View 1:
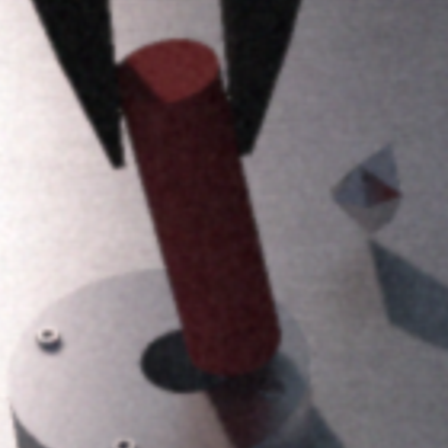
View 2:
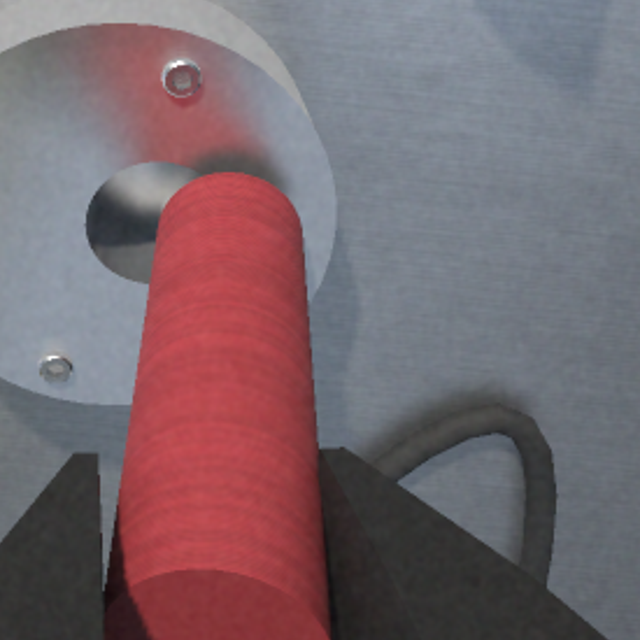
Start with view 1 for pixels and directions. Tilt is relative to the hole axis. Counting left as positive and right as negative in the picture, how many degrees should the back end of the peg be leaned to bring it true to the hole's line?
-8°
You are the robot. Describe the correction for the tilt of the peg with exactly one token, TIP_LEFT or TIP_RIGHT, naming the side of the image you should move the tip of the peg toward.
TIP_LEFT
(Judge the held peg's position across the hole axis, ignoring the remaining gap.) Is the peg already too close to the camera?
No
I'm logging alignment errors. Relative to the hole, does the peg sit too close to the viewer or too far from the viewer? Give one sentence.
It sits too far from the viewer.
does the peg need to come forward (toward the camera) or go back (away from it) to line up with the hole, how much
forward, 0.9 mm
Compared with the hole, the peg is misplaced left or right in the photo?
Right
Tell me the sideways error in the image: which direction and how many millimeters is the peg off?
Right, 12.7 mm
